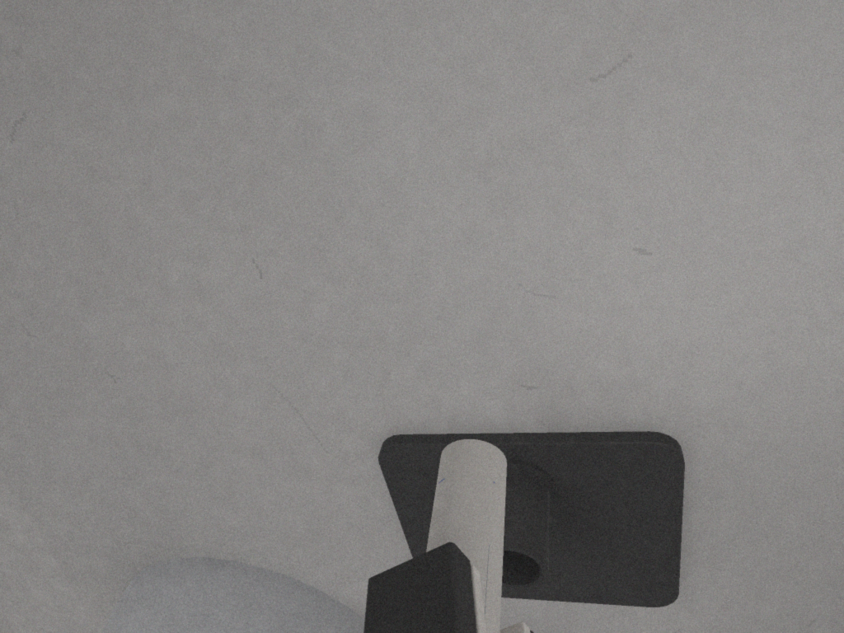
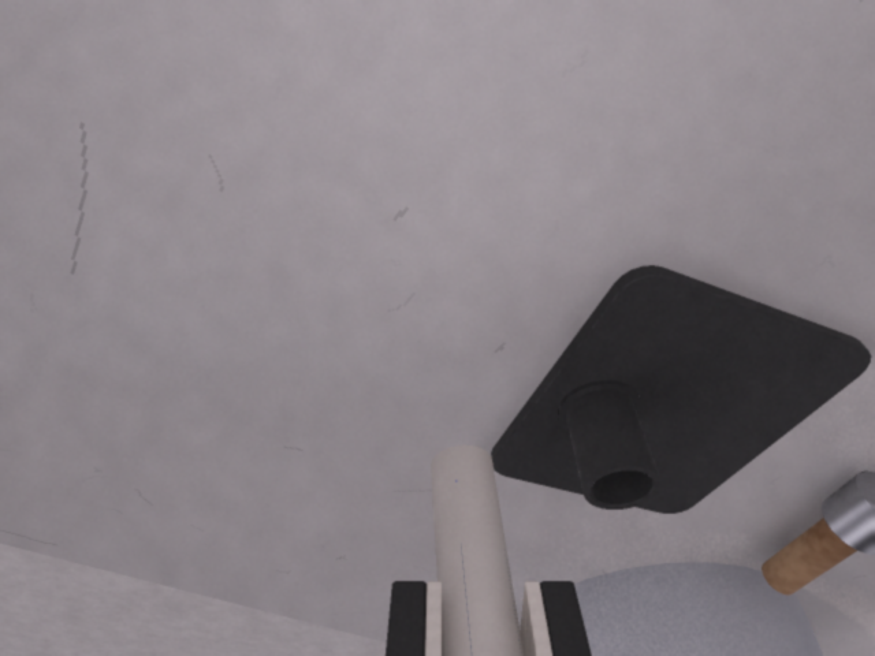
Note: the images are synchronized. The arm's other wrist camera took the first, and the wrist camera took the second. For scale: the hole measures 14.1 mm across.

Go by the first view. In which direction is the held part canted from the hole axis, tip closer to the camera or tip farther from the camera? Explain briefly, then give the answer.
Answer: If it were straight, the held part would be seen about 49° from end-on
It's seen about 52° from end-on
Its rear end leans 52 - 49 = 3° farther from the camera, so its tip points closer to the camera
Answer: Closer
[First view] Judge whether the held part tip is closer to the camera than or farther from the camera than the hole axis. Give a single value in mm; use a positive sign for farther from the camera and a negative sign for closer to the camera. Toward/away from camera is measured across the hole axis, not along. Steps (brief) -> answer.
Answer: The first view: tip at (473, 461), hole at (510, 569)
The second view: tip at (461, 464), hole at (622, 489)
Let g be the gap along the axis, d the offset away from the first view's camera, and s the offset to the right in the first view
s ≈ -10.4 mm
In the first view it looks -19.1 mm out along the axis: 0.85 g + 0.53 d + 0.02 s = -19.1
In the second view it looks -31.0 mm across the axis (right is positive): 0.59 d + 0.81 s = -31.0
Solving: g = 1.6 mm, d = -38.3 mm
Answer: -38.3
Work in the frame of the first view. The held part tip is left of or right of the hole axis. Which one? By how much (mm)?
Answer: Left, 10.4 mm
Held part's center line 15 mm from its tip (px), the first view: (467, 527)
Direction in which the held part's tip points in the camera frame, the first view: [0.15, -0.61, 0.78]
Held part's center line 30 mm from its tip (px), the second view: (477, 609)
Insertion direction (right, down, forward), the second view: [0.00, -0.65, 0.76]
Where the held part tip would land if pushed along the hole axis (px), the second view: (461, 457)
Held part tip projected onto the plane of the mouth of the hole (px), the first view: (474, 454)
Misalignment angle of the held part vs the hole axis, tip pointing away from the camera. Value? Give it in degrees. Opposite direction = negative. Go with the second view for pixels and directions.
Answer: -1
